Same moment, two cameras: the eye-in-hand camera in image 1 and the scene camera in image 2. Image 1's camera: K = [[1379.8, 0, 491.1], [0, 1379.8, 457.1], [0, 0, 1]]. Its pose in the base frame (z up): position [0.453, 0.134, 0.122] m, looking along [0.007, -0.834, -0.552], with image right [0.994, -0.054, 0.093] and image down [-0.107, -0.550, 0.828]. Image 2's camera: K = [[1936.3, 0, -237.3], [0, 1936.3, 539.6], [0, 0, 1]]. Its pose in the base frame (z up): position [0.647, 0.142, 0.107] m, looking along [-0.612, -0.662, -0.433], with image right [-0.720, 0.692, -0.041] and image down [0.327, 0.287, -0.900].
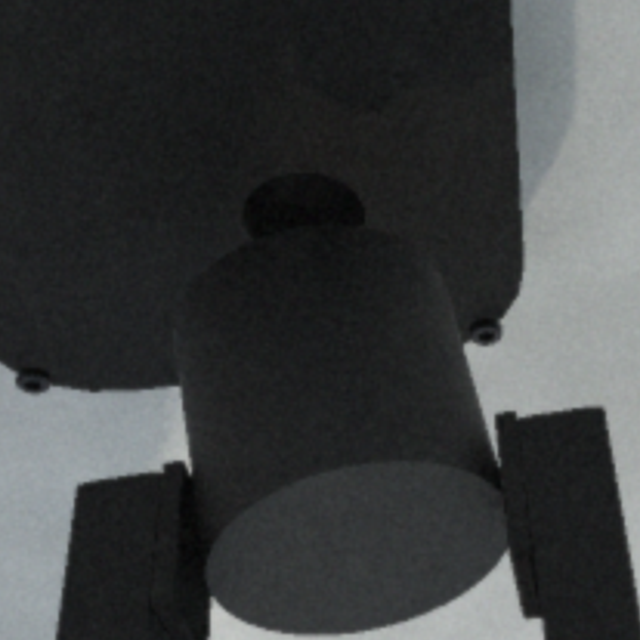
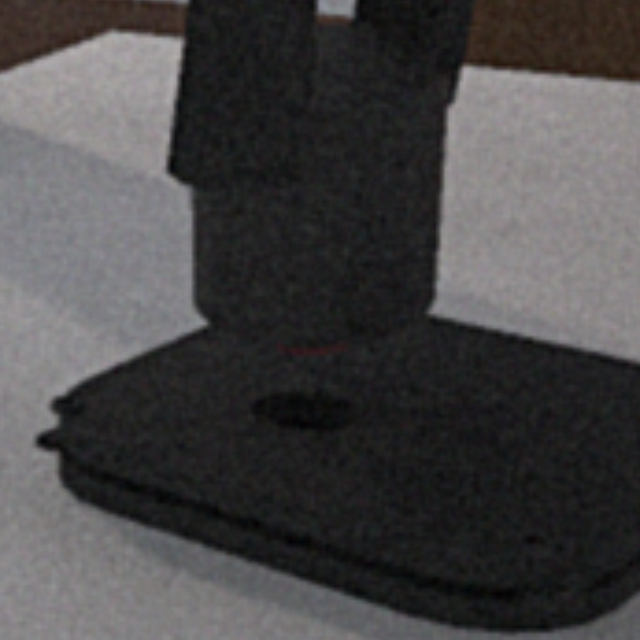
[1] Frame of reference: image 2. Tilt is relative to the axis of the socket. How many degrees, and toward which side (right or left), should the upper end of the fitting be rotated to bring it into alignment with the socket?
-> 3° to the right
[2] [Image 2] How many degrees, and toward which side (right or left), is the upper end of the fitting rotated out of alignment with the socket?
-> 3° to the left
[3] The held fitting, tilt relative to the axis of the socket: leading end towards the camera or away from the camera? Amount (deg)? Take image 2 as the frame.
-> Away, 8 deg
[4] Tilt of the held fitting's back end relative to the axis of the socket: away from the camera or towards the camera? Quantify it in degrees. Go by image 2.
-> Towards, 8 deg
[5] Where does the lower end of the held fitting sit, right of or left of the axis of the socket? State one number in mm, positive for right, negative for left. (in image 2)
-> 0.0
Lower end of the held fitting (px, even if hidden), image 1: (305, 286)
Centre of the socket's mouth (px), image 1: (304, 216)
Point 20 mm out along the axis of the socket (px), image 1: (307, 353)
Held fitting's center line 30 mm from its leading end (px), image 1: (352, 506)
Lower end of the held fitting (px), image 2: (311, 334)
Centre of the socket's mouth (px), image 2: (304, 410)
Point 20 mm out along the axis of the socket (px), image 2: (317, 263)
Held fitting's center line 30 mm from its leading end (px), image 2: (317, 111)
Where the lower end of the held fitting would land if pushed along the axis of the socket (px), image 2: (304, 410)
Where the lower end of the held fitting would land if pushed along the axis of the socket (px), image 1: (304, 217)
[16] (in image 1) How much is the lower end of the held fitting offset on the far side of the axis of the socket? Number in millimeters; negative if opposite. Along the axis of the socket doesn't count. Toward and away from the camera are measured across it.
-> 0.1
